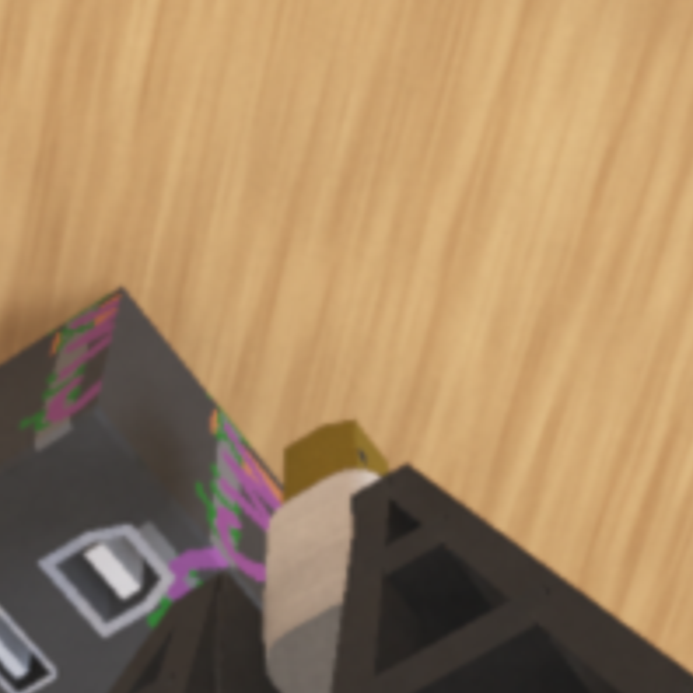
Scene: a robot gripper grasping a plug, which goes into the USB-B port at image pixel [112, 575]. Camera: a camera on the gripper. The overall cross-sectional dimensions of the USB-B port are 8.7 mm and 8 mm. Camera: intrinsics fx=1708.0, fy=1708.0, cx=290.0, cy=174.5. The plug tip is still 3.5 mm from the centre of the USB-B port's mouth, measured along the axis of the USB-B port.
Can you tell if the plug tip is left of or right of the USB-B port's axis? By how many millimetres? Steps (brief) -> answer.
Leading end at (339, 457), USB-B port at (112, 575)
Gap along the axis ≈ 3.5 mm
Pushed straight in, it lands at (338, 439)
Its miss has a component of 216.8 px right
Scale that way ≈ 10.08 px/mm
Offset = 216.8 / 10.08 = 21.5 mm
Final answer: 21.5 mm right

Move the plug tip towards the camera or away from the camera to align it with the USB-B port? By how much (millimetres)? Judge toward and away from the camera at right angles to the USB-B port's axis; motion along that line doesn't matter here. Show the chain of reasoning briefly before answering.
Leading end at (339, 457), USB-B port at (112, 575)
Gap along the axis ≈ 3.5 mm
Pushed straight in, it lands at (338, 439)
Its miss has a component of 150.3 px towards the camera
Scale that way ≈ 8.67 px/mm
Offset = 150.3 / 8.67 = 17.3 mm
Final answer: 17.3 mm away

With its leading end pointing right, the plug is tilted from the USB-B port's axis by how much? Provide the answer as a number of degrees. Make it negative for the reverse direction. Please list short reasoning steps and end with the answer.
Leading end at (339, 457)
20 mm back along its center line: (342, 579)
If it were straight, that would be at (345, 579)
The difference has a component of 3.7 px left
At about 11.78 px/mm, that's 3.7 / 11.78 = 0.3 mm
Its back end leans asin(0.3 / 20) = 1° that way, so its leading end points right
Final answer: 1

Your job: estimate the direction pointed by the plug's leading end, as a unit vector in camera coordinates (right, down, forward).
[0.02, -0.36, 0.93]

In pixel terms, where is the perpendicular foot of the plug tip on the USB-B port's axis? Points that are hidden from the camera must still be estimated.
(108, 596)

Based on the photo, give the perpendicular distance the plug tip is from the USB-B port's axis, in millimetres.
27.6
